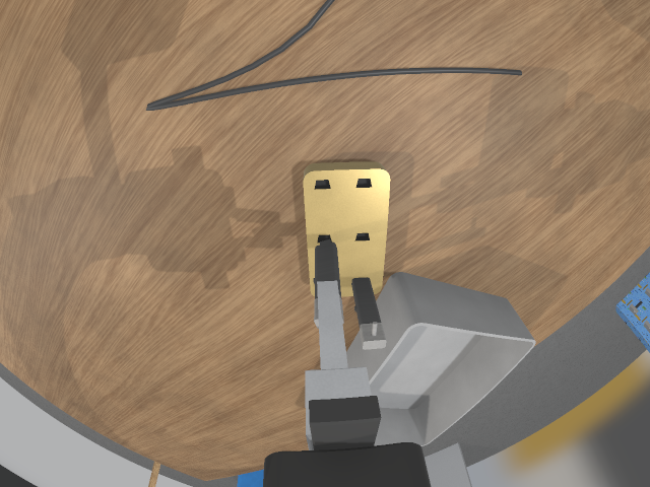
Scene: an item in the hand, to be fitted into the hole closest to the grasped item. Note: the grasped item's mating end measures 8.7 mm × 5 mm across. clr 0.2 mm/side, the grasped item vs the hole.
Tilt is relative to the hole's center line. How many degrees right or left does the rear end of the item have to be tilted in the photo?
2° right.
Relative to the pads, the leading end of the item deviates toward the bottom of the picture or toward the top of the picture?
Up
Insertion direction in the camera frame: [-0.05, -0.51, 0.86]
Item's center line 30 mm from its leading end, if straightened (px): (328, 273)
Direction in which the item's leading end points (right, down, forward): [-0.02, -0.58, 0.81]
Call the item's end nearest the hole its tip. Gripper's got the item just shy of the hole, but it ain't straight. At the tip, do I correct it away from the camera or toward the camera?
Away
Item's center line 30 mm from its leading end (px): (327, 277)
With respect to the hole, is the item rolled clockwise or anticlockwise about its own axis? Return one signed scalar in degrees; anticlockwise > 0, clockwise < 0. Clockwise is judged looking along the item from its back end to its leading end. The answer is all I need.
15
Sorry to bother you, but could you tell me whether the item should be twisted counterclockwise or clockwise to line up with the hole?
Clockwise
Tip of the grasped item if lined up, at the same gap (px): (324, 241)
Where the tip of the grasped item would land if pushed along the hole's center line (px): (325, 240)
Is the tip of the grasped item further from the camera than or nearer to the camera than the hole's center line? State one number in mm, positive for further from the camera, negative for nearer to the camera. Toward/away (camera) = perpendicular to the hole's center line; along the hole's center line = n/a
1.3
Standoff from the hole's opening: 3.4 mm
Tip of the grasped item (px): (326, 243)
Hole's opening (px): (324, 238)
